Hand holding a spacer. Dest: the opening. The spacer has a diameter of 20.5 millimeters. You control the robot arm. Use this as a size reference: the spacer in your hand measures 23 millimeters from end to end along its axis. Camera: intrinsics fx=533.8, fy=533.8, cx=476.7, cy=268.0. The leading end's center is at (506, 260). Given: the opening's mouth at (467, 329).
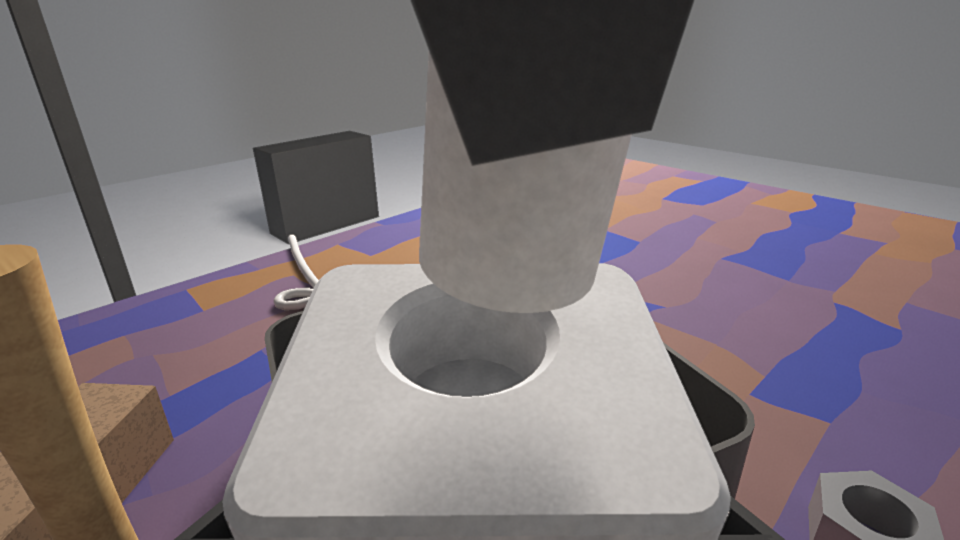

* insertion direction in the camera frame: [0.00, 0.84, 0.54]
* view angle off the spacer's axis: 60°
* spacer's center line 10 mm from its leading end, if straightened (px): (509, 180)
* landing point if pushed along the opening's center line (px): (504, 336)

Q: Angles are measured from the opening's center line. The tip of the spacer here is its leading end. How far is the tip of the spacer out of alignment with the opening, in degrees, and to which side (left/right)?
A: 6 degrees, left

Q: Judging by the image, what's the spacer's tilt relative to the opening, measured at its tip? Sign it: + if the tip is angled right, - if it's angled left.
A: -6°

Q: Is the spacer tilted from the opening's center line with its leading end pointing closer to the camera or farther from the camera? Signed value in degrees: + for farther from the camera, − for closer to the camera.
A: -1

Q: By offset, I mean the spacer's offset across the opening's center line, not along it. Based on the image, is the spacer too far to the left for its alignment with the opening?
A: No

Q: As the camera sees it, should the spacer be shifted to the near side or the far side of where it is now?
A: the far side

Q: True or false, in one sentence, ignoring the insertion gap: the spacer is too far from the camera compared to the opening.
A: False, it is not too far from the camera.
